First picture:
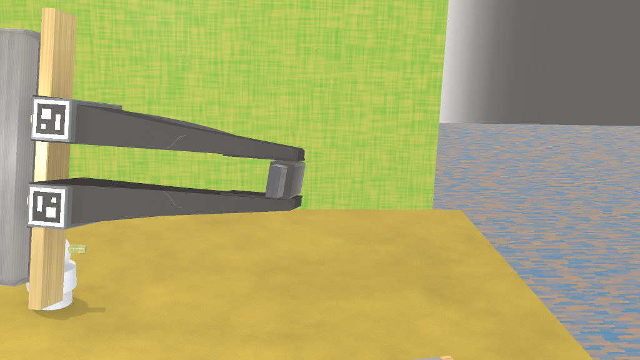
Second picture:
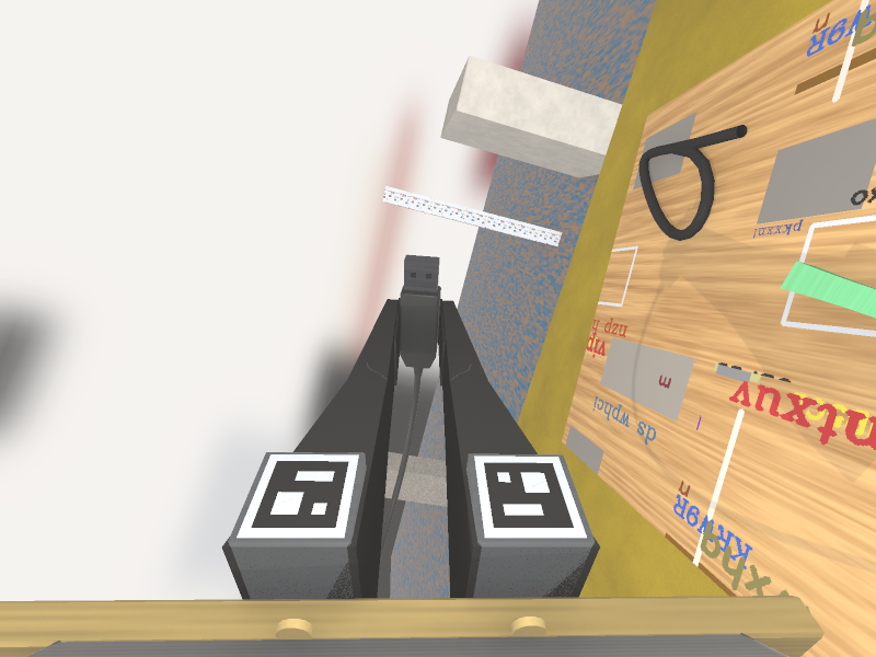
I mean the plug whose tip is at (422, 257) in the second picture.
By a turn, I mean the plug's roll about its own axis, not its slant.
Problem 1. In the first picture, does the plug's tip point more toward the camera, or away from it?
Toward
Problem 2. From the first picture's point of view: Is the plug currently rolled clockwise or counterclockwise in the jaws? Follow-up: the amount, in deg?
Clockwise, 5.9 degrees
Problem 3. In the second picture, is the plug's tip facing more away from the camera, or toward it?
Toward
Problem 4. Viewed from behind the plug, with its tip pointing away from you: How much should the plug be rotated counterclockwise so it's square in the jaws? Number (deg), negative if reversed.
-5.9
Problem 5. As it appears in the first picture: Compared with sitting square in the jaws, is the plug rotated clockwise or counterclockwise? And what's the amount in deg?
Clockwise, 5.9 degrees
